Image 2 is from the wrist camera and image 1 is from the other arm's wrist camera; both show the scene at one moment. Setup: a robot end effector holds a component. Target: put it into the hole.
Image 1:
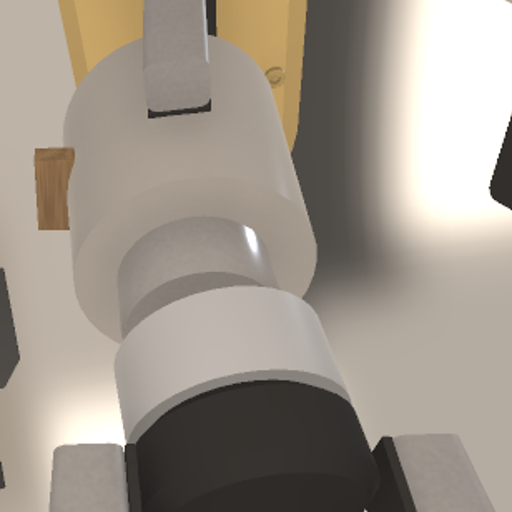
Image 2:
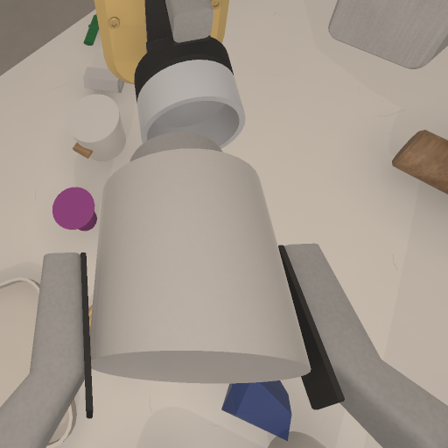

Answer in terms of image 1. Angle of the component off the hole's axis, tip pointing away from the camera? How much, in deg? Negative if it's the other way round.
-6
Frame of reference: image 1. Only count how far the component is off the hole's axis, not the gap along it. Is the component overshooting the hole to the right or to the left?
left
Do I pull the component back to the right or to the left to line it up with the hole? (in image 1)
right
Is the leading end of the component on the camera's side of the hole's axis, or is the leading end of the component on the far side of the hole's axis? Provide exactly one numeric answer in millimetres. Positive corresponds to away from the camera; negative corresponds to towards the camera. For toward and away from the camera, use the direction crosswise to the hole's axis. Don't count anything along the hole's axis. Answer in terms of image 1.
5.9
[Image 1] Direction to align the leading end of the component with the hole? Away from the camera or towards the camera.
Towards
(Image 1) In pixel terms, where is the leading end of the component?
x=202, y=329
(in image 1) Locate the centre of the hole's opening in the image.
x=216, y=356
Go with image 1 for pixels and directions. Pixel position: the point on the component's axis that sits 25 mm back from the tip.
x=183, y=223
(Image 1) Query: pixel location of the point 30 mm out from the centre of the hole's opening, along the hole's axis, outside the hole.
x=175, y=206
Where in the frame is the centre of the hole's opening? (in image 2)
x=191, y=132
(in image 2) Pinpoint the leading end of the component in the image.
x=175, y=161
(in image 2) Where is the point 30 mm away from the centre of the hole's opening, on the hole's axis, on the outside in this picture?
x=211, y=231
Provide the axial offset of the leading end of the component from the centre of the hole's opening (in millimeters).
9.3
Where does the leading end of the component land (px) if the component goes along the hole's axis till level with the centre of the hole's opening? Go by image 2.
x=170, y=133
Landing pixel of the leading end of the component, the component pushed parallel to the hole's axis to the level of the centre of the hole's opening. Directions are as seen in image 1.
x=216, y=380
